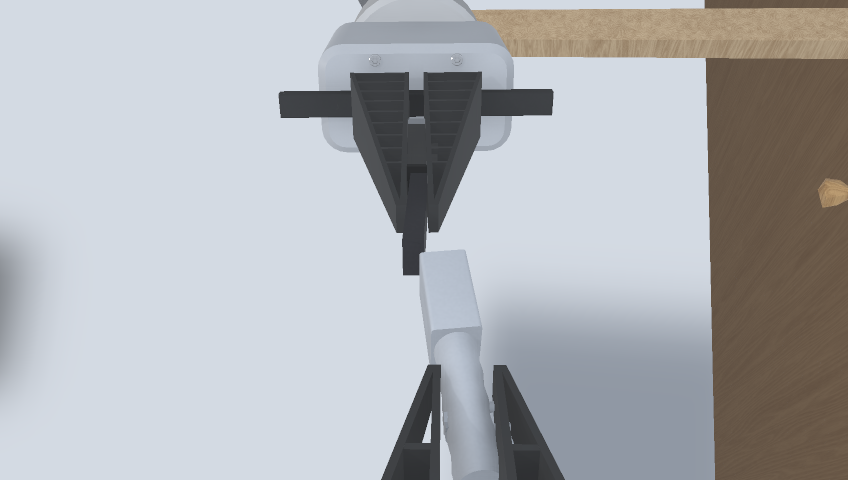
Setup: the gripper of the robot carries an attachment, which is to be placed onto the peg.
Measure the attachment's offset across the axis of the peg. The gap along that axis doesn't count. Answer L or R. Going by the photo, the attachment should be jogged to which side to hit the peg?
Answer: L
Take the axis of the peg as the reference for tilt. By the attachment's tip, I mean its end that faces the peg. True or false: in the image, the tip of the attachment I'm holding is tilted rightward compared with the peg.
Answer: False
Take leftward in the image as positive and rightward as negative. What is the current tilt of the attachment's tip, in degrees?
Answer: 9°
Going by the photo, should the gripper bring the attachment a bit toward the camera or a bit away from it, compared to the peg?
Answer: A bit toward the camera, 2 mm.
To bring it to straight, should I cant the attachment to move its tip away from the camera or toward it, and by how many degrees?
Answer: Tip away from the camera, 18°
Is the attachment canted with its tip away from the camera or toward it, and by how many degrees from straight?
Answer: Tip toward the camera, 18°
